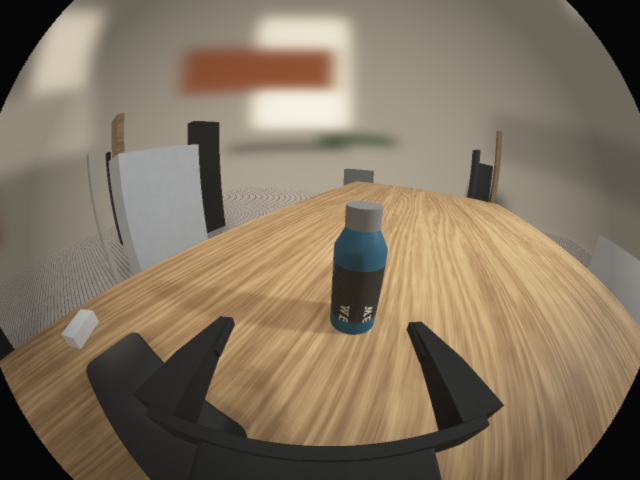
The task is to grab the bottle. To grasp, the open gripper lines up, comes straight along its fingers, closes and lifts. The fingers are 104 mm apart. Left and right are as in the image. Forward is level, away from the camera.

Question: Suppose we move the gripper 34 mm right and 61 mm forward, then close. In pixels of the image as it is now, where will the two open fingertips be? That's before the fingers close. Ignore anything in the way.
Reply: (298, 272) and (419, 273)

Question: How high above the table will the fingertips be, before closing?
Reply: 54 mm

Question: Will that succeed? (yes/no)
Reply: yes

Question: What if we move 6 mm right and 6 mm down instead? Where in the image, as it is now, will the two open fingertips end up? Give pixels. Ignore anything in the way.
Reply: (245, 328) and (414, 330)

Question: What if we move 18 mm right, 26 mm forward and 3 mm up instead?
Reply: (269, 294) and (419, 295)

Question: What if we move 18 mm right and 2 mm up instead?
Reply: (262, 321) and (433, 320)
